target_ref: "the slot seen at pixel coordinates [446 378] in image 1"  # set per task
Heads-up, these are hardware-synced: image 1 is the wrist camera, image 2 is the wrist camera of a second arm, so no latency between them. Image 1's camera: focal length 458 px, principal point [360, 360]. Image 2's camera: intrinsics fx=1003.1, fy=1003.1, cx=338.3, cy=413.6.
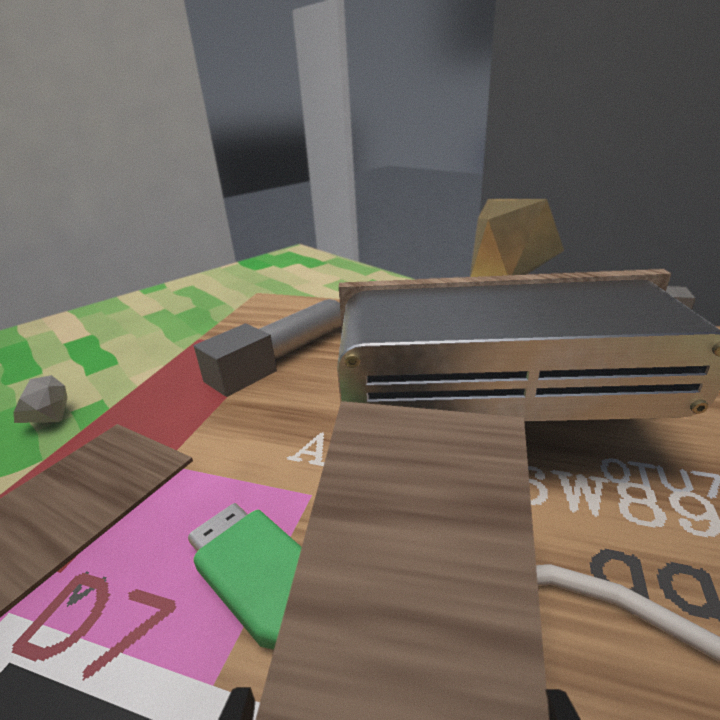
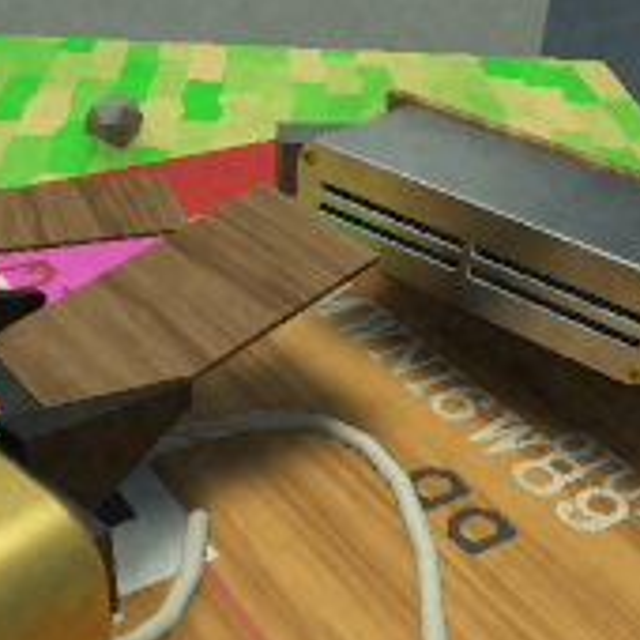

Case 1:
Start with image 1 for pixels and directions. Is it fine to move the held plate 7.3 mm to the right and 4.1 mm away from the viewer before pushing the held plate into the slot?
Not yet. Swing the held plate's tail end 12° to the right and 13° toward the viewer, pivoting on its tip. Then make that move, and slide it straight in.
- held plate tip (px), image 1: [429, 411]
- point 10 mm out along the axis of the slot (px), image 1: [450, 395]
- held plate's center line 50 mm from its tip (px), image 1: [411, 591]
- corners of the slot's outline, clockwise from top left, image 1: [367, 377], [527, 372], [526, 379], [367, 383]
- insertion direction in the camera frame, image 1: [0.03, -0.51, 0.86]
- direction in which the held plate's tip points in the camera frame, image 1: [0.18, -0.71, 0.68]
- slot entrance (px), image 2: [387, 214]
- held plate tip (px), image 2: [319, 218]
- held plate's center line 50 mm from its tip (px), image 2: [174, 306]
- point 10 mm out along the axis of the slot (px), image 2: [365, 224]
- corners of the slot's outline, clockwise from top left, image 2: [320, 181], [461, 240], [460, 249], [319, 189]
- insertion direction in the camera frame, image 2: [0.65, -0.42, 0.63]
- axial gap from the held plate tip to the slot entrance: 21.4 mm
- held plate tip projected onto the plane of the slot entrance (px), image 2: [367, 197]
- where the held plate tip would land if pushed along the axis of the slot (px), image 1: [422, 372]
